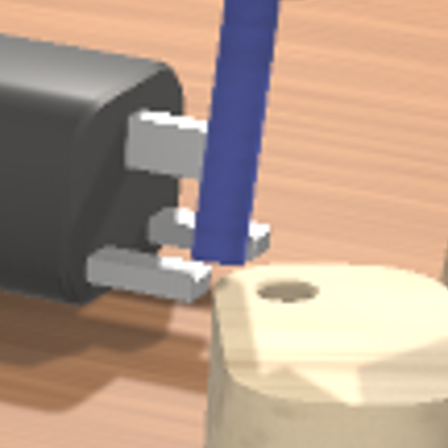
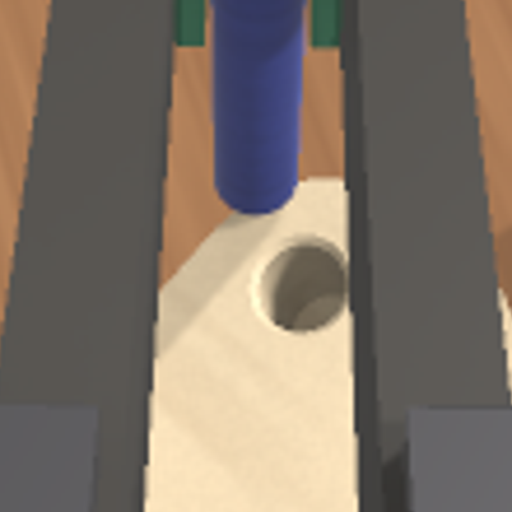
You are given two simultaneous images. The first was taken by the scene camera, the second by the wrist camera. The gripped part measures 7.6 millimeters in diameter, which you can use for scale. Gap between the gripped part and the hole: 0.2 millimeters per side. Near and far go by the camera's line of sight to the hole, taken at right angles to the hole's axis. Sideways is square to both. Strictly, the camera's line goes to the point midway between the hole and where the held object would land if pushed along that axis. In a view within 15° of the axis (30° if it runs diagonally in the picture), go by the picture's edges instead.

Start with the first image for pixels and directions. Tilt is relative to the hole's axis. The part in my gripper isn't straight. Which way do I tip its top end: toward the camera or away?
Toward the camera.
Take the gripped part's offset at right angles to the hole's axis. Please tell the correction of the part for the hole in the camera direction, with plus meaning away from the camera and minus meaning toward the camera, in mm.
-3.7 mm
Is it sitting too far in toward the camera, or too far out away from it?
Too far out away from it
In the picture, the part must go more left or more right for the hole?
More right
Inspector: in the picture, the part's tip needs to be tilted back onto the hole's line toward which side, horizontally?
Right
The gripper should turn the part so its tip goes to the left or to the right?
So the tip goes to the right.
